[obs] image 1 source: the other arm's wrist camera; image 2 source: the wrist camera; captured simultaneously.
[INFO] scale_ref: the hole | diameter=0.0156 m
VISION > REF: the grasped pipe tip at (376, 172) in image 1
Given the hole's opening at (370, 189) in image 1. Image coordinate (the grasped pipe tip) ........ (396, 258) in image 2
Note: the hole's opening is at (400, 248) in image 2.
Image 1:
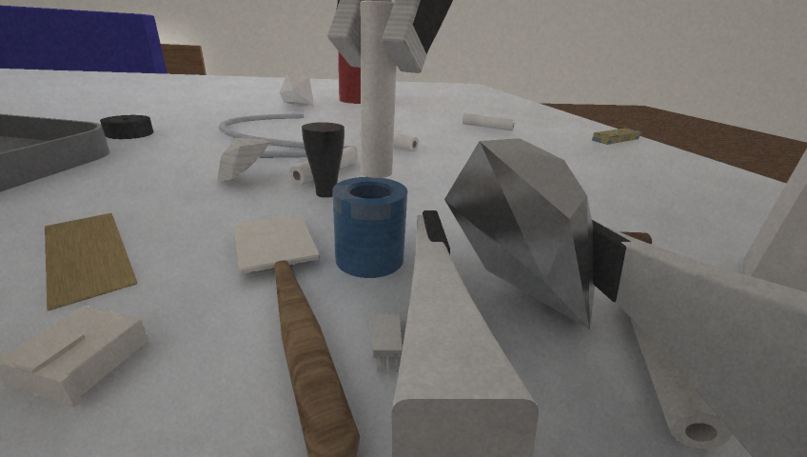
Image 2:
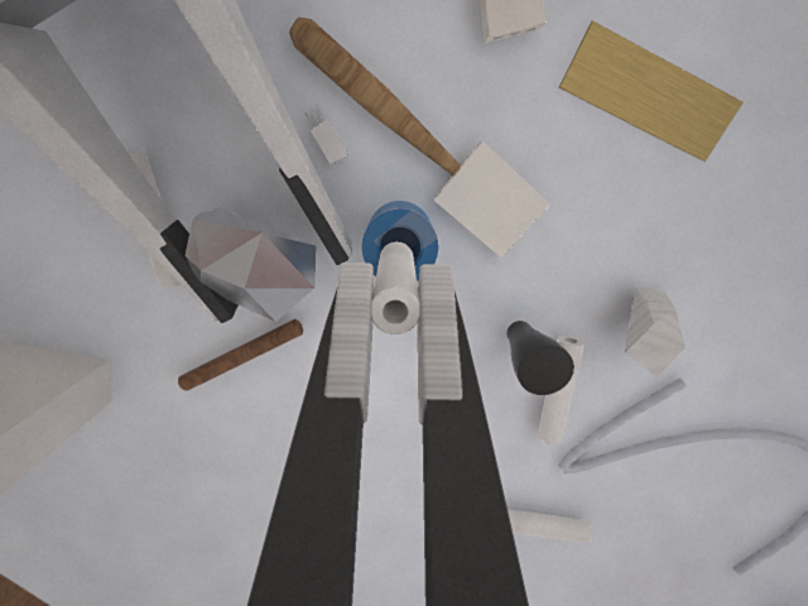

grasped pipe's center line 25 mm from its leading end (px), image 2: (396, 277)
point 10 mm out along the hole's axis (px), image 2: (400, 254)
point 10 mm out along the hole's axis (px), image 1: (370, 164)
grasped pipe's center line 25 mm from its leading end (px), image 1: (377, 104)
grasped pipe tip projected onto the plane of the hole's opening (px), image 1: (376, 188)
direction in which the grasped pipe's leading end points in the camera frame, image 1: [-0.05, 0.88, 0.46]
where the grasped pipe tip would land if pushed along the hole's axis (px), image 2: (396, 254)
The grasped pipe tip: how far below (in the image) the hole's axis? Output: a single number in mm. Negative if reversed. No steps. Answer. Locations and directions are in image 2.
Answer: 2.3
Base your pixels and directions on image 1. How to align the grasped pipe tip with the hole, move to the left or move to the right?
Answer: left
